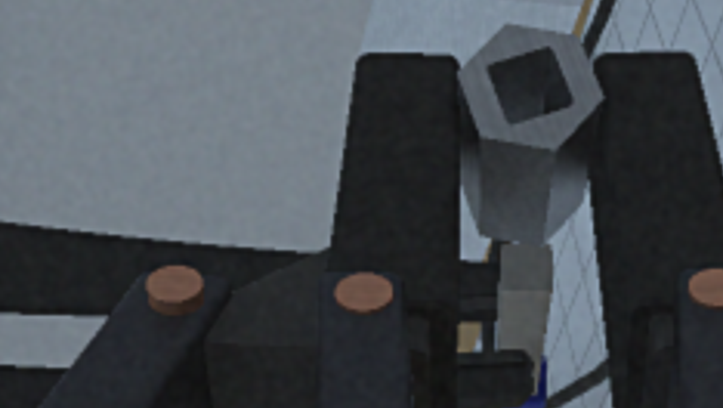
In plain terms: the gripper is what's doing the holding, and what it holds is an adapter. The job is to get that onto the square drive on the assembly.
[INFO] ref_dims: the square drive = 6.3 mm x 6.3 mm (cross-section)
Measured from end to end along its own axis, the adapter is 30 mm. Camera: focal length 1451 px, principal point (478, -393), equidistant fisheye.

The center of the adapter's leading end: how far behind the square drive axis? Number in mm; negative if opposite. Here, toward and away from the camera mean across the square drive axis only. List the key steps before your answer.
Leading end at (521, 192), square drive at (527, 267)
Gap along the axis ≈ 20.3 mm
Pushed straight on, it lands at (516, 251)
Its miss has a component of 15.1 px away from the viewer
Scale that way ≈ 7.36 px/mm
Offset = 15.1 / 7.36 = 2.1 mm
Answer: +2.1

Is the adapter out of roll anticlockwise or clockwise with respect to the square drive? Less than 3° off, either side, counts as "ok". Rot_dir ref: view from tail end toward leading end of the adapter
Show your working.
Across its leading end, its midline runs from (469, 209) to (572, 176)
Matched to the square drive, that would run from (466, 193) to (575, 192)
So it's rolled about 19° anticlockwise
Answer: Anticlockwise

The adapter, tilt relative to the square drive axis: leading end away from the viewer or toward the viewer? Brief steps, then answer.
Leading end at (521, 192)
30 mm back along its center line: (530, 86)
If it were straight, that would be at (529, 78)
The difference has a component of 8.3 px toward the viewer
At about 9.31 px/mm, that's 8.3 / 9.31 = 0.9 mm
Its tail end leans asin(0.9 / 30) = 2° that way, so its leading end points away from the viewer
Answer: Away

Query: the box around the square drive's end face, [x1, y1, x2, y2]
[501, 243, 553, 290]

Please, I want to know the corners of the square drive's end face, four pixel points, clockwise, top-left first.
(501, 243), (552, 243), (553, 290), (501, 290)

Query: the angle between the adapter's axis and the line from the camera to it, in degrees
20

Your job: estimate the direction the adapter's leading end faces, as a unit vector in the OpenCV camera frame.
[0.00, 0.68, 0.73]

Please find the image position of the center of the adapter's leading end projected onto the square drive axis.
(532, 210)
